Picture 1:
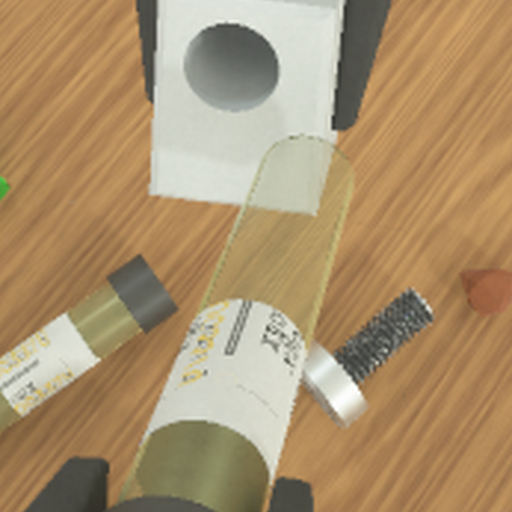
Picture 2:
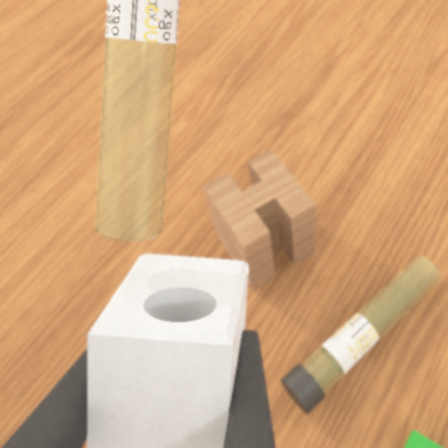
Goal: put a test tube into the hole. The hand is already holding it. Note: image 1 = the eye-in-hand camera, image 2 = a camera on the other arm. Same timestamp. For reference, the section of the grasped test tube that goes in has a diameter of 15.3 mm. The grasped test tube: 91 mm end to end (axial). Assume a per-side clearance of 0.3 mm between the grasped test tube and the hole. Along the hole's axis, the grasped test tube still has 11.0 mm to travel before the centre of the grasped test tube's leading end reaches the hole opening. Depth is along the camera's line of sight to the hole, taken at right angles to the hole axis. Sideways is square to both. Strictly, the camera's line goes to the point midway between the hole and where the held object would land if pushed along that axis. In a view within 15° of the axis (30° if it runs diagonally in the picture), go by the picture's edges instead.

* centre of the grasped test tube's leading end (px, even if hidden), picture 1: (307, 175)
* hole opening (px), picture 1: (231, 68)
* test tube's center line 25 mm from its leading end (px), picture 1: (276, 262)
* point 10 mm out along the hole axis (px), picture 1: (219, 93)
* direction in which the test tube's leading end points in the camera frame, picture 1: [0.08, -0.38, 0.92]
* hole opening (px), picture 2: (180, 303)
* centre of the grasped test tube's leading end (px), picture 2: (129, 231)
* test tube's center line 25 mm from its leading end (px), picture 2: (135, 127)
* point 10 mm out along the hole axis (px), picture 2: (182, 260)
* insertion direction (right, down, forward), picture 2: [-0.07, 0.98, 0.18]
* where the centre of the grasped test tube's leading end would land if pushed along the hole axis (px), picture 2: (128, 275)
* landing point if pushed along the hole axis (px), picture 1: (316, 144)
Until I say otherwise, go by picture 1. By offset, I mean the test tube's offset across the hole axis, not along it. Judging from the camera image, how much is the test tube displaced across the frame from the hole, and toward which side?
17.5 mm toward the right
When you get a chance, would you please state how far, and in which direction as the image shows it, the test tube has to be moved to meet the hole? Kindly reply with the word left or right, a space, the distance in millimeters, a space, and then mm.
left 17.5 mm
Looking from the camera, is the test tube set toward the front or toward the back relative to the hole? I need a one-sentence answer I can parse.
It is set toward the back.
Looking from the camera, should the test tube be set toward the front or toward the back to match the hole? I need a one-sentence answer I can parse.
It should be set toward the front.
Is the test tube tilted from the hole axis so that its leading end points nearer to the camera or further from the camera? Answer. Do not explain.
nearer
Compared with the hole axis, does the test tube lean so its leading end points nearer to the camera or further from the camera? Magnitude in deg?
2° nearer
